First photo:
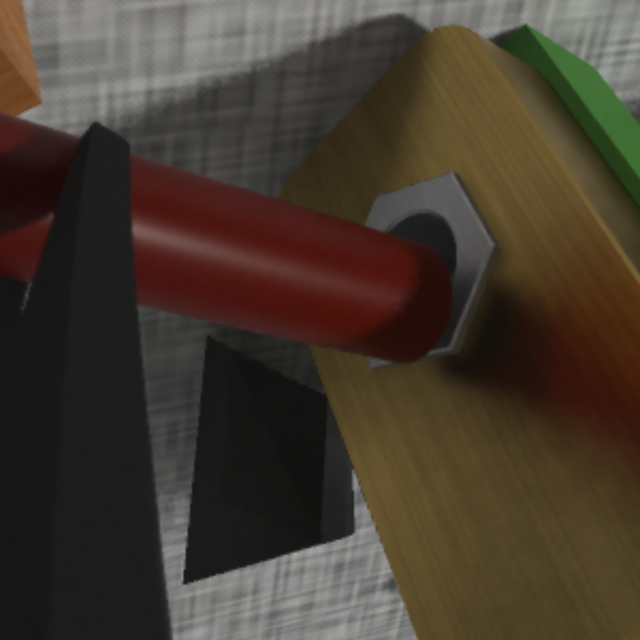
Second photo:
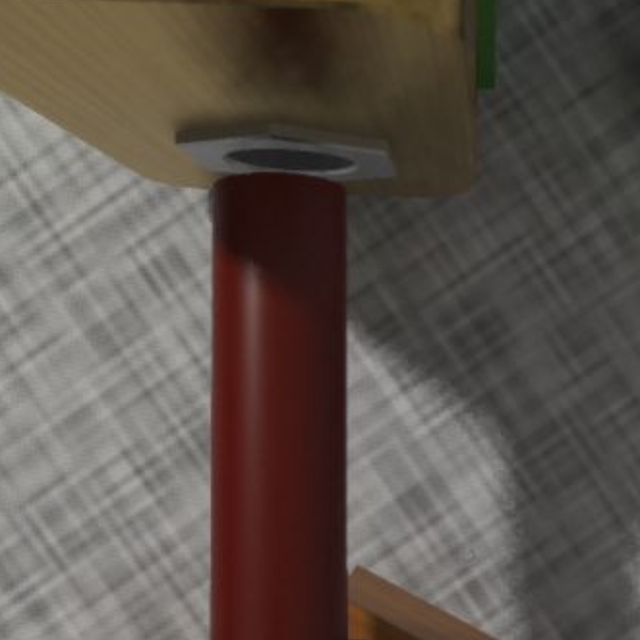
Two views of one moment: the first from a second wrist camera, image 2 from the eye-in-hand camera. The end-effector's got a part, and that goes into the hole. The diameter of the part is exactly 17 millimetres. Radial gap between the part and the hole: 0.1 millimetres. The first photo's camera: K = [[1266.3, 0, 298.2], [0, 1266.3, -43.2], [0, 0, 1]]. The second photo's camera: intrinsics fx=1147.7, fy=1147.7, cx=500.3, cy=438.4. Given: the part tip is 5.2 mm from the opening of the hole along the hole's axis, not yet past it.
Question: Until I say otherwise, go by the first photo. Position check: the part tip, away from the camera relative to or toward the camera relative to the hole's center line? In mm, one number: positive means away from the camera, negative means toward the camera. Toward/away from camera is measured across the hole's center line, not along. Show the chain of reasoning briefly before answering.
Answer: The first photo: tip at x=406, y=301, hole at x=410, y=267
The second photo: tip at x=280, y=190, hole at x=291, y=163
Let g be the gap along the axis, d the offset away from the first photo's camera, and s the offset downward in the first photo
s ≈ 4.8 mm
In the first photo it looks -1.3 mm out along the axis: 0.72 g + 0.69 d - 0.01 s = -1.3
In the second photo it looks 3.5 mm out along the axis: 0.98 g + 0.13 d - 0.12 s = 3.5
Solving: g = 5.1 mm, d = -7.1 mm
Answer: -7.1
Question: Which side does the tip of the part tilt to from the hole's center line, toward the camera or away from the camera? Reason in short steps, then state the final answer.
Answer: If it were straight, the part would be seen about 46° from end-on
It's seen about 43° from end-on
Its back end leans 46 - 43 = 3° toward the camera, so its tip points away from the camera
Answer: Away
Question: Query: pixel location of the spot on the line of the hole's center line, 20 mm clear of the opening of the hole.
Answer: x=315, y=226
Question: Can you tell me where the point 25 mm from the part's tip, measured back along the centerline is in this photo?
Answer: x=280, y=268
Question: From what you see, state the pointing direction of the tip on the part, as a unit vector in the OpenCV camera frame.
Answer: [0.71, 0.34, 0.61]
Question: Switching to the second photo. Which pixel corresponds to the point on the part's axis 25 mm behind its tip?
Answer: x=280, y=384
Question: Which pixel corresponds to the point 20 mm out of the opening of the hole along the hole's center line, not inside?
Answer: x=287, y=310
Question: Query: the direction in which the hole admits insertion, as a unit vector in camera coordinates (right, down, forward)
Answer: [0.03, -1.00, -0.04]
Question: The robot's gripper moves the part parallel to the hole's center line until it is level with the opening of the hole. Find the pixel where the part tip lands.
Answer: x=281, y=149
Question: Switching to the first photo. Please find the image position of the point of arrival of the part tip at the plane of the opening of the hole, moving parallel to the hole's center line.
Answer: x=430, y=311
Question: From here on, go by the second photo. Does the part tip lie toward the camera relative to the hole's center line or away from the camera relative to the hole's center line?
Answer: Toward
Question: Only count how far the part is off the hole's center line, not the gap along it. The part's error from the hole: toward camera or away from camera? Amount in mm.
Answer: Toward camera, 8.5 mm.
